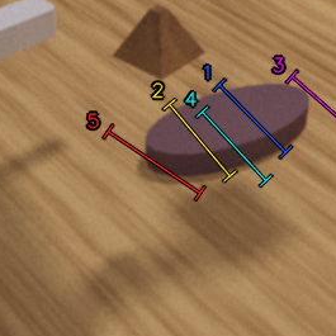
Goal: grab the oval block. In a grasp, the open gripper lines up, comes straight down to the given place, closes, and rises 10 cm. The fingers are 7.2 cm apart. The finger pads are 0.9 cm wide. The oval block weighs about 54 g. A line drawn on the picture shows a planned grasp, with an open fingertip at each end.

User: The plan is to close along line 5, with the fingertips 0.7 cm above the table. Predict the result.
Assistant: It slips out as the fingers close.
